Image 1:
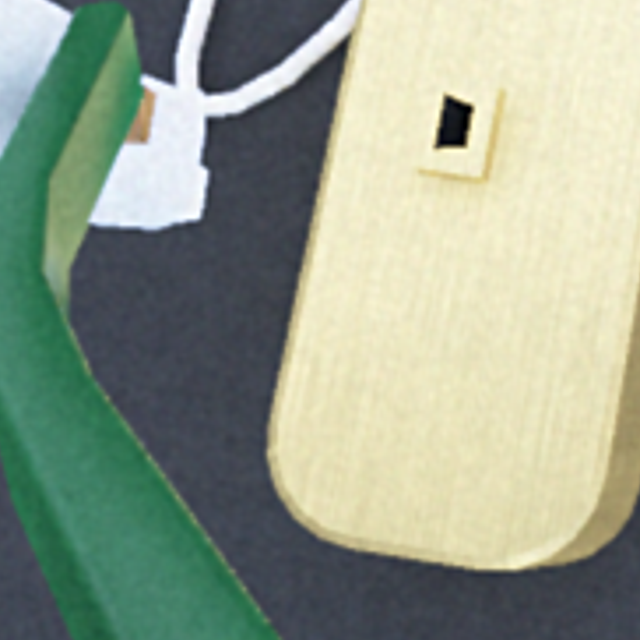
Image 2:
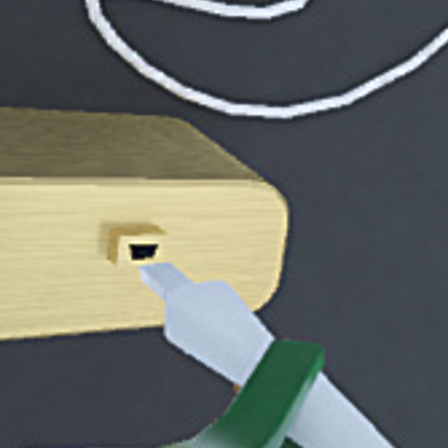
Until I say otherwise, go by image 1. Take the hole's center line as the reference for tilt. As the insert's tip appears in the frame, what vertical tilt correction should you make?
Tip tilted up
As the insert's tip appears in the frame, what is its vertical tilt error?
Tip tilted down
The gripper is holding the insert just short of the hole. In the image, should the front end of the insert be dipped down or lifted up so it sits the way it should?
up
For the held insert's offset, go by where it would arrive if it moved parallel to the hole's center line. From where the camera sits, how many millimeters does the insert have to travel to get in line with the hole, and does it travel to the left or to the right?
14 mm, to the right
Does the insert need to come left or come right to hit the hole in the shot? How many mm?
Right, 14 mm
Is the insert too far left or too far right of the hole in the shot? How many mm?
Left, 14 mm
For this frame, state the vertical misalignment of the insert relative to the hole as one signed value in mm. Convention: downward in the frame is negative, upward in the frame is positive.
-11 mm
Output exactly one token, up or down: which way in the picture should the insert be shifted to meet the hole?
up
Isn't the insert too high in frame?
No
